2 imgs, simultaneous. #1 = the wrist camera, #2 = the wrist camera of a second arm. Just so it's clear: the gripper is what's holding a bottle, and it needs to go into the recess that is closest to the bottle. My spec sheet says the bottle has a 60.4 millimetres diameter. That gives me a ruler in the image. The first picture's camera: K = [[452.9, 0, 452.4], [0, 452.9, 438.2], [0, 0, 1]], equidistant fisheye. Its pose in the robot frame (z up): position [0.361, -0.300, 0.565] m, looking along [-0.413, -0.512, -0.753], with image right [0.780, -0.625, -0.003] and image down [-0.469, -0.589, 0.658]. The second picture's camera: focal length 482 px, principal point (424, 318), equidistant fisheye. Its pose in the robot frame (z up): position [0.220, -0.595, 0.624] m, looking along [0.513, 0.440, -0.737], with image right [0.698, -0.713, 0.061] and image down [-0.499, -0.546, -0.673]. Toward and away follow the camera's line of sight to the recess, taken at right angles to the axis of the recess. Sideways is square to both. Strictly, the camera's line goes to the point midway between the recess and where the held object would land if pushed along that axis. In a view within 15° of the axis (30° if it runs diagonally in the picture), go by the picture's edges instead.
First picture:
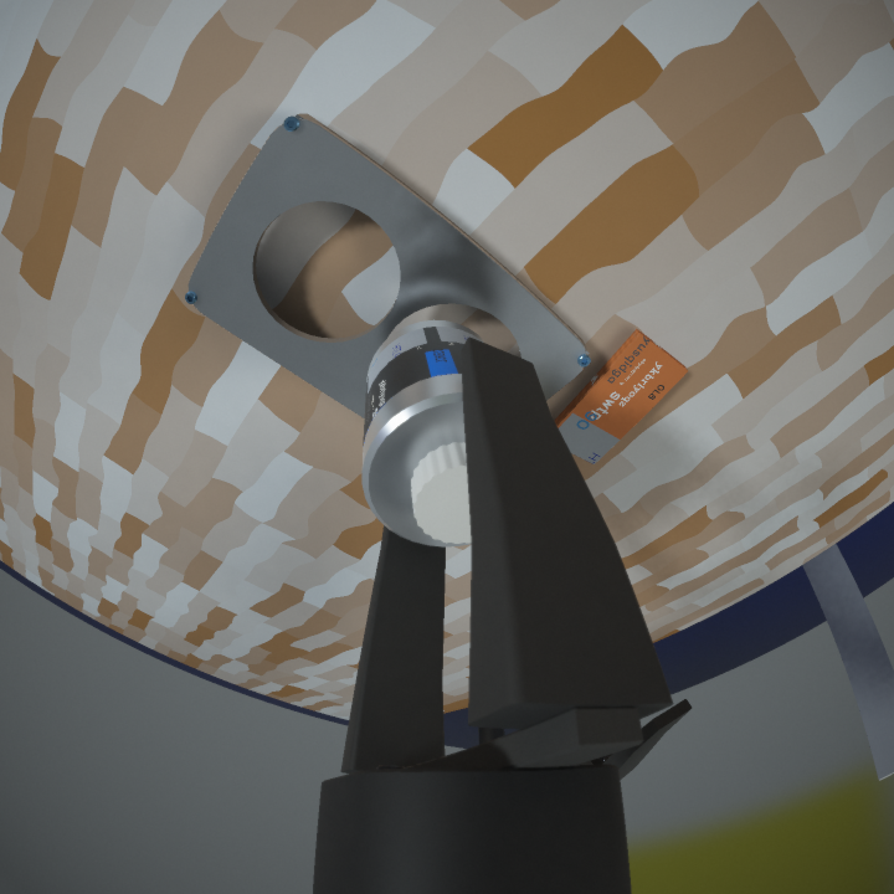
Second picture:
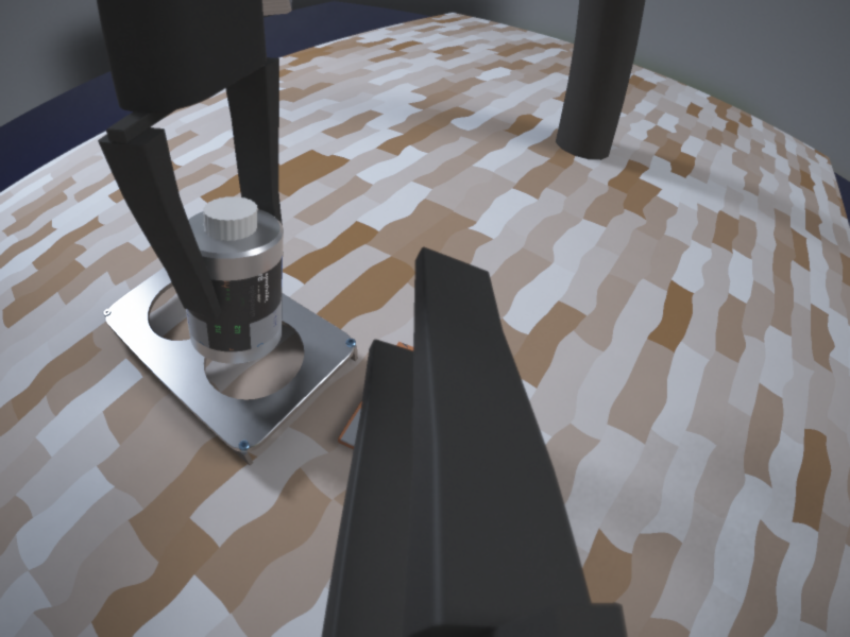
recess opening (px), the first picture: (451, 368)
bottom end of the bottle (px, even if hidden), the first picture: (433, 382)
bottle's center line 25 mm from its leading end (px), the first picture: (439, 407)
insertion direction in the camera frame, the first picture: [0.00, -0.66, 0.75]
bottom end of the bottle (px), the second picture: (235, 333)
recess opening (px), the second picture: (253, 355)
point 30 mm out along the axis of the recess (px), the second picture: (243, 325)
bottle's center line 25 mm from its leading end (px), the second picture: (233, 302)
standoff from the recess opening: 18 mm
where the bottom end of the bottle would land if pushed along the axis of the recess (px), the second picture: (242, 351)
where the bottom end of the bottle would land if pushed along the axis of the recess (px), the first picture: (434, 361)
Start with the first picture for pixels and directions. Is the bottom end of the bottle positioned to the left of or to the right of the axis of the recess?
left
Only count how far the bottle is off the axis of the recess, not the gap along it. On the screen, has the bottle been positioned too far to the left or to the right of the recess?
It has been positioned too far to the left.
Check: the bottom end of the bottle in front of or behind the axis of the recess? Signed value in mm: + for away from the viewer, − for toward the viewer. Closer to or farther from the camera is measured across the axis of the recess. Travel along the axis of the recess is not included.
-3
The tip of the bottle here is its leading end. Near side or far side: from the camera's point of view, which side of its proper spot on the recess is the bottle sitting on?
Near side
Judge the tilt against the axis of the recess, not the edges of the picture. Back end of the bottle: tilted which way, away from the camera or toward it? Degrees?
Toward the camera, 10°
